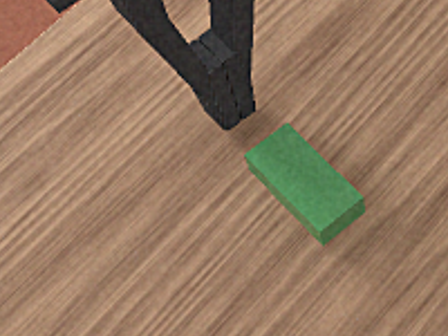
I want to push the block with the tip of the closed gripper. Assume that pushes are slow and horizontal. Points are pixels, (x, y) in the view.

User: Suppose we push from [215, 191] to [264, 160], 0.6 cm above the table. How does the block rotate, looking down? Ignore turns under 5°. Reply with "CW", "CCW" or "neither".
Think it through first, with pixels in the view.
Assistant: In the view, it goes mostly right.
The center of mass is at [304, 183].
The push's line passes above the center of mass.
Pushing right, above the center of mass, turns it clockwise.
Answer: CW
